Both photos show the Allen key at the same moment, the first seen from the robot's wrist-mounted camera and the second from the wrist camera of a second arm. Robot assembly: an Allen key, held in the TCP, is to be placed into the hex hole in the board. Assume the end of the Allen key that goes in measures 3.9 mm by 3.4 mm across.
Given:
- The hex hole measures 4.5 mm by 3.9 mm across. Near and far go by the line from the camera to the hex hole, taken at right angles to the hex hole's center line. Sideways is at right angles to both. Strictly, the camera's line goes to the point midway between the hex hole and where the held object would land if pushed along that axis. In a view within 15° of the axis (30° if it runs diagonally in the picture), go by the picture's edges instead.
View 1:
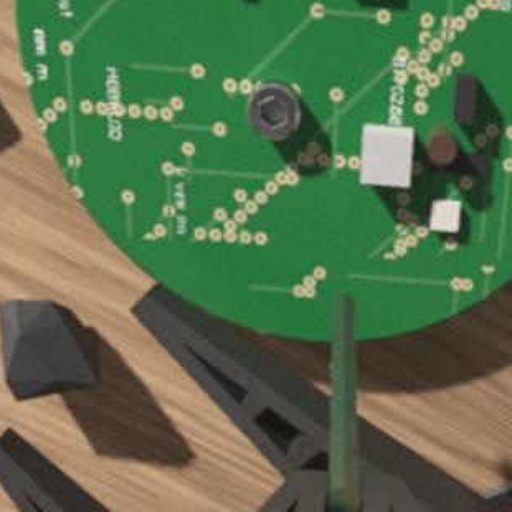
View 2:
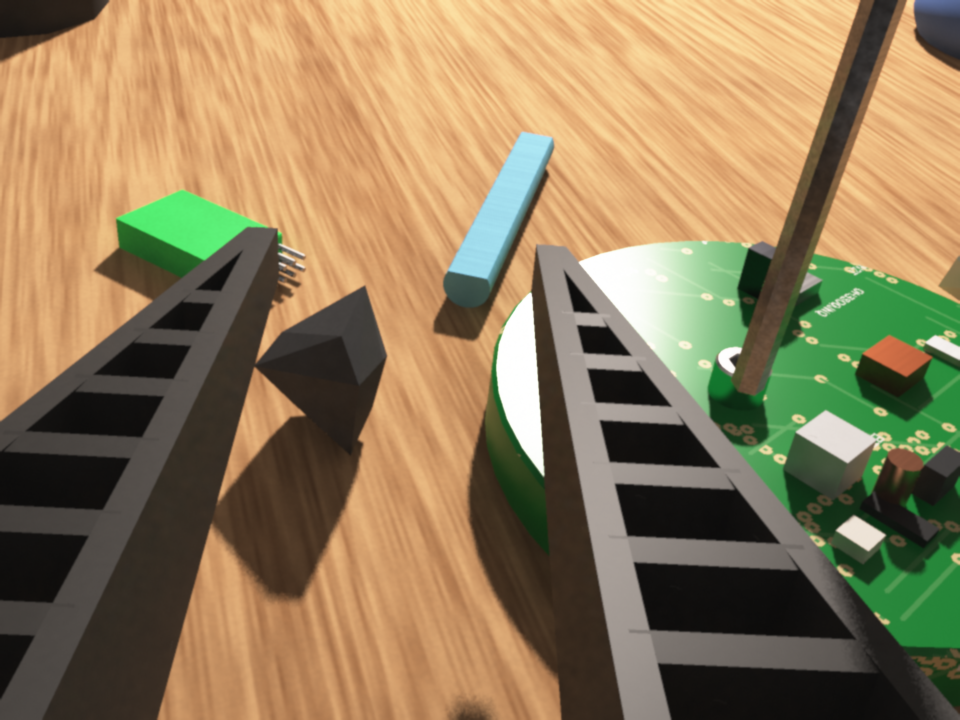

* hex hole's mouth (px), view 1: (272, 112)
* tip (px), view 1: (343, 304)
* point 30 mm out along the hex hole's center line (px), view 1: (250, 152)
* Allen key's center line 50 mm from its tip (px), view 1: (343, 444)
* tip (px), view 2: (746, 386)
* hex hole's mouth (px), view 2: (744, 362)
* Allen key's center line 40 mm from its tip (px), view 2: (862, 60)
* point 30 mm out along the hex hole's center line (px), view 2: (800, 174)
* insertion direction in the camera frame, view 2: [-0.10, 0.81, 0.57]
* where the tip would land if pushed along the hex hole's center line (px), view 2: (718, 479)
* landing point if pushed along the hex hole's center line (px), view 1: (348, 276)

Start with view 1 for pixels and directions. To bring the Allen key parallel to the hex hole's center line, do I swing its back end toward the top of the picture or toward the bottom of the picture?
up

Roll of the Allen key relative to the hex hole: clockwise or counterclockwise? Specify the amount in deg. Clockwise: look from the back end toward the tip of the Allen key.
counterclockwise, 1°

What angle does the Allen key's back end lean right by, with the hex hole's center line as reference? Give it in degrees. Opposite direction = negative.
+3

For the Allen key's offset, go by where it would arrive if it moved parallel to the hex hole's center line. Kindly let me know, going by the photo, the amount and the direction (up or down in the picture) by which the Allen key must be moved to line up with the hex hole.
Up, 25.8 mm

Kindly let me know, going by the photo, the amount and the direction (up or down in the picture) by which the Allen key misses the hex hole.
Down, 25.8 mm
